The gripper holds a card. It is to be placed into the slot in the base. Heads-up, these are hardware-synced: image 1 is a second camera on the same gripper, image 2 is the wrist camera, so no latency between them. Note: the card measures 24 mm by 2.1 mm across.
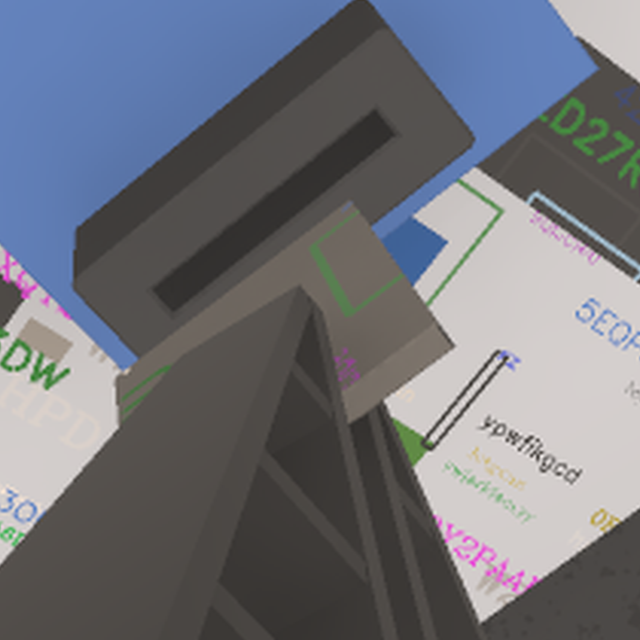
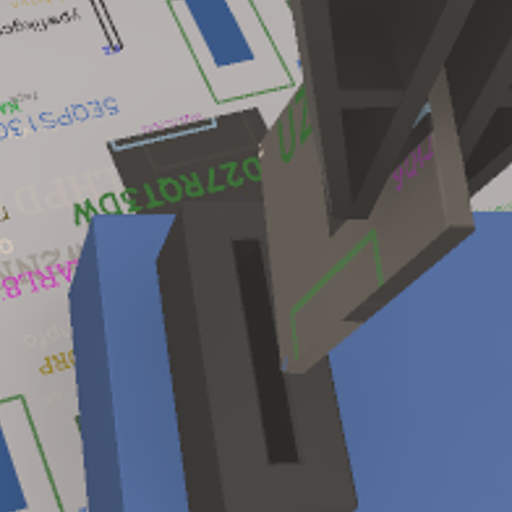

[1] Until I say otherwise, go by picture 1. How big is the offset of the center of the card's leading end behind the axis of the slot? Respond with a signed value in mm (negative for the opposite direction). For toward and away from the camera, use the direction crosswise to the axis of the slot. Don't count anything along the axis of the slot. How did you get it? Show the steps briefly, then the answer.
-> Picture 1: leading end at [238, 298], slot at [272, 214]
Picture 2: leading end at [279, 255], slot at [265, 344]
Let g be the gap along the axis, d the offset away from picture 1's camera, and s the offset to the right in picture 1
s ≈ -4.5 mm
In picture 1 it looks 5.7 mm out along the axis: 0.34 g + 0.94 d + 0.05 s = 5.7
In picture 2 it looks 7.8 mm out along the axis: 0.49 g - 0.23 d - 0.84 s = 7.8
Solving: g = 9.5 mm, d = 2.9 mm
So: 2.9
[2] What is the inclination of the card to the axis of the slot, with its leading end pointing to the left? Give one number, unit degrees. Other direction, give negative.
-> 2
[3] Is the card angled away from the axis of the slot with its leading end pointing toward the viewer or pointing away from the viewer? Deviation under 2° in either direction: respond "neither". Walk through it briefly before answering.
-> If it were straight, the card would be seen about 22° from end-on
It's seen about 18° from end-on
Its rear end leans 22 - 18 = 4° toward the viewer, so its leading end points away from the viewer
So: Away
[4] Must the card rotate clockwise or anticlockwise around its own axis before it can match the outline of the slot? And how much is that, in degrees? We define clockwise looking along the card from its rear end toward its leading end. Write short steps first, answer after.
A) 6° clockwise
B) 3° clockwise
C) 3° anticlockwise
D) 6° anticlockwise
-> Across its leading end, its midline runs from [122, 386] to [357, 208]
Matched to the slot, that would run from [126, 391] to [353, 203]
So it's rolled about 3° clockwise
So: C
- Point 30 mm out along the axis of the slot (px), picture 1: [316, 356]
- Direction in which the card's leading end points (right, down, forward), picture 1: [-0.12, -0.32, 0.94]
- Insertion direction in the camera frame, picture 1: [-0.10, -0.39, 0.91]
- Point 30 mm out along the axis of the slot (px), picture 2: [373, 195]
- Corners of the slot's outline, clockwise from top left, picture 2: [233, 238], [260, 237], [300, 461], [271, 461]
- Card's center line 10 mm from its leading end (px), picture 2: [318, 210]
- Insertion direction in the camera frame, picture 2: [-0.09, 0.46, 0.88]
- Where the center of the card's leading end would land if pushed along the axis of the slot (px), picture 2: [251, 298]
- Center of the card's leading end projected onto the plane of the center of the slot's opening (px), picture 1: [230, 257]
